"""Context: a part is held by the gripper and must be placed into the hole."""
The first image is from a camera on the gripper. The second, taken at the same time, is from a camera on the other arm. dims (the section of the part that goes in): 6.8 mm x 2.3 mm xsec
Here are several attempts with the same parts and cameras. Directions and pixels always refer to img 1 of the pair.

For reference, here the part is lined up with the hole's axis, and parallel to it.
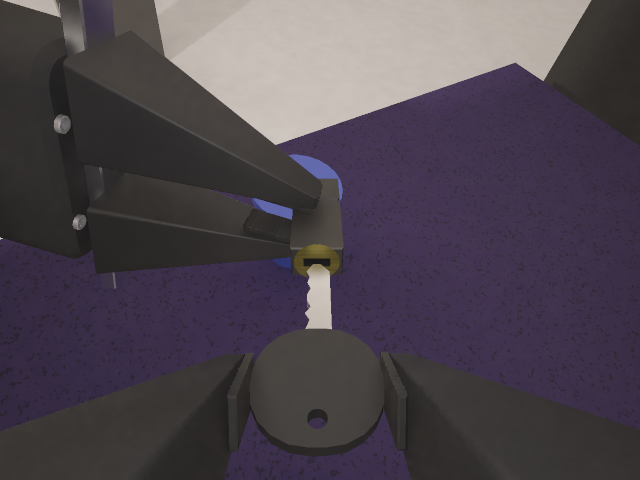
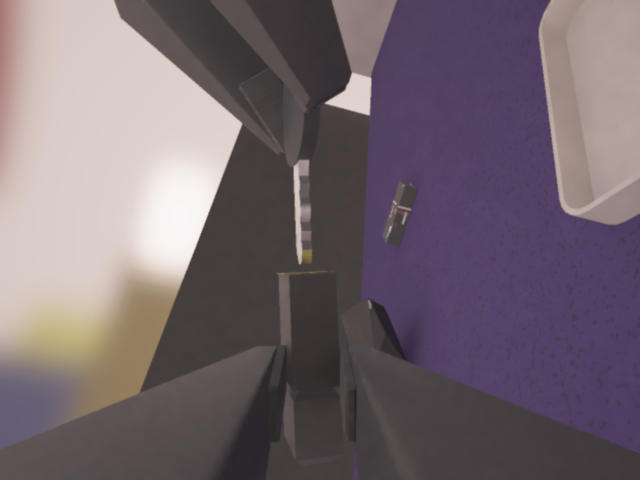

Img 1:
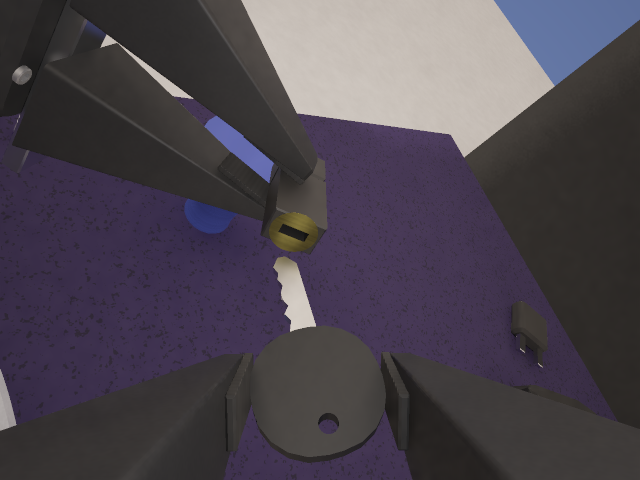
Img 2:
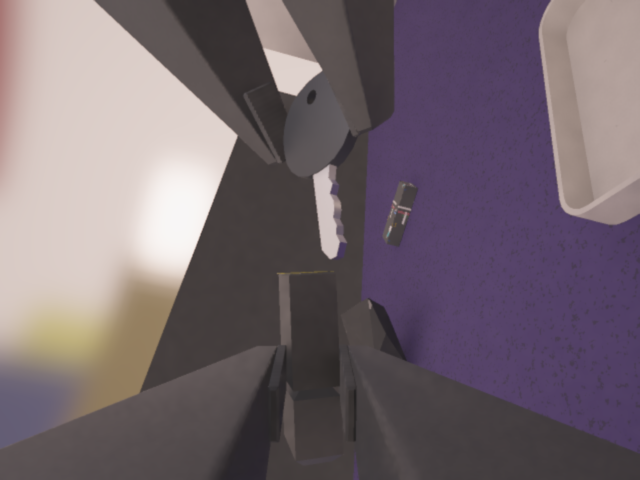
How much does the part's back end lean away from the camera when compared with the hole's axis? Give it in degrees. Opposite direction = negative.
6
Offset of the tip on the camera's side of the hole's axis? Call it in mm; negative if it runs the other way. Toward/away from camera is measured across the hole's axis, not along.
-7
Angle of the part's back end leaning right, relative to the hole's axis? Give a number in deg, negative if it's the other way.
16
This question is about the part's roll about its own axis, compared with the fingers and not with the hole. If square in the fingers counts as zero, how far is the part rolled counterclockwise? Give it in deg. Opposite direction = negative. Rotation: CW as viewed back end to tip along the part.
-1
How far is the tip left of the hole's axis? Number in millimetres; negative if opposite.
3
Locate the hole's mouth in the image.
(293,232)

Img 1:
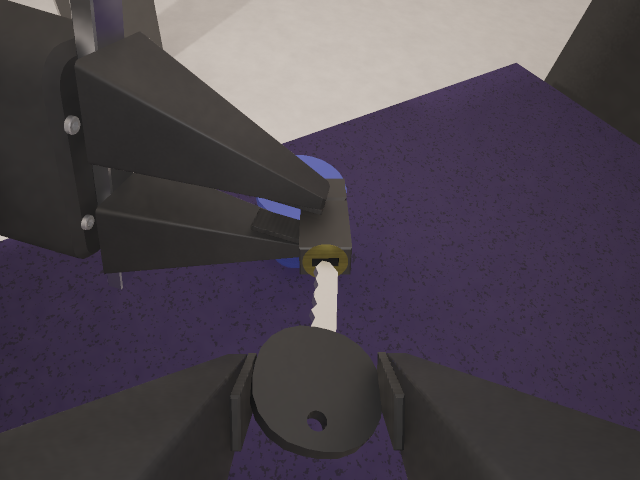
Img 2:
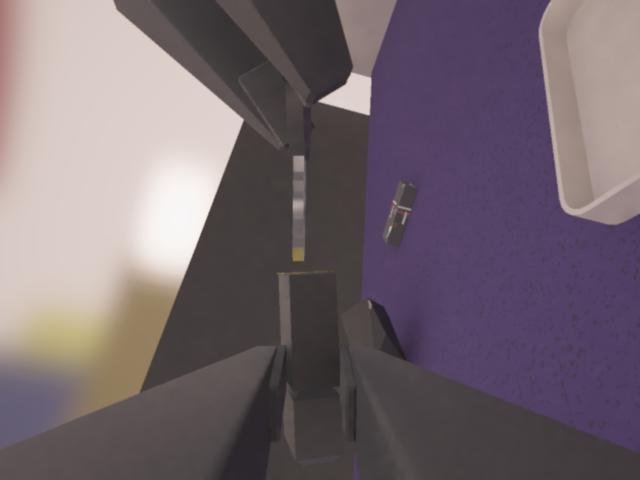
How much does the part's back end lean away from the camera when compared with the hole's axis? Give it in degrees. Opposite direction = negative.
2
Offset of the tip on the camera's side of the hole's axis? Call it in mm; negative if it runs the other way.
2
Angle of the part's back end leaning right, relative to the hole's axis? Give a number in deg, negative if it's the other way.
-4
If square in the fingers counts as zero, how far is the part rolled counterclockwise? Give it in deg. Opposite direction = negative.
-16
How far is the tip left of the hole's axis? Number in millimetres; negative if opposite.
0
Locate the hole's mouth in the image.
(325,262)
